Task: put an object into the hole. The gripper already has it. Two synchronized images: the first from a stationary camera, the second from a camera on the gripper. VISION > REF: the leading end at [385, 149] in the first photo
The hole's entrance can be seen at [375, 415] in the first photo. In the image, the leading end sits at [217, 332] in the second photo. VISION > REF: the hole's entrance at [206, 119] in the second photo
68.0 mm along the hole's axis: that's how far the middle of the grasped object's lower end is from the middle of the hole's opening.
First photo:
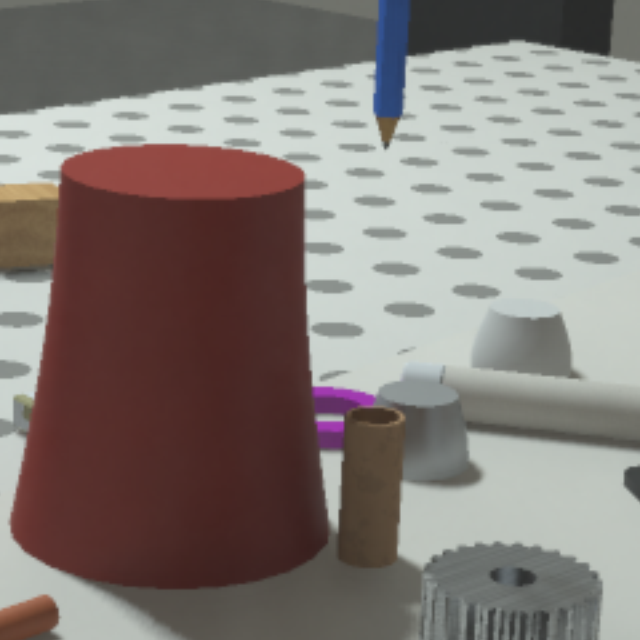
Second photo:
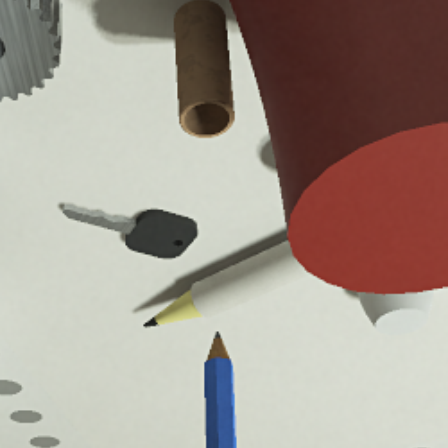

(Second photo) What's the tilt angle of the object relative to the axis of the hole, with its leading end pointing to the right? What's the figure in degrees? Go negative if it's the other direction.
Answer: +2

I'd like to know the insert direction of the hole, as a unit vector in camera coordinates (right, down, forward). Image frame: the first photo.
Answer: [-0.05, 0.97, 0.23]

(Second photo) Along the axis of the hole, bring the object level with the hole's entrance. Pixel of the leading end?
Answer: [202, 112]

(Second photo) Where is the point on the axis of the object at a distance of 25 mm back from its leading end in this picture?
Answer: [220, 428]

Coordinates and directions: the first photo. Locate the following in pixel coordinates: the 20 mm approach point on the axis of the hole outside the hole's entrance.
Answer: [379, 338]

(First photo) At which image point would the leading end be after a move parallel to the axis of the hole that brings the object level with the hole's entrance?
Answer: [370, 419]

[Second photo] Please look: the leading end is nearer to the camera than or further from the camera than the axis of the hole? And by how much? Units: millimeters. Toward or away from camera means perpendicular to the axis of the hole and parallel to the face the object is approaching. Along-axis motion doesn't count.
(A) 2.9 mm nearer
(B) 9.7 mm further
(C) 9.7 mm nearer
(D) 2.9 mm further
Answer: A

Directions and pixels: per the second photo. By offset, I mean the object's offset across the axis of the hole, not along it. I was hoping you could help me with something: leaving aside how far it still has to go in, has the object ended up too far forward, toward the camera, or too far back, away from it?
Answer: forward

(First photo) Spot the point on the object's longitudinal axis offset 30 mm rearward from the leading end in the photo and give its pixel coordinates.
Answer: [393, 26]
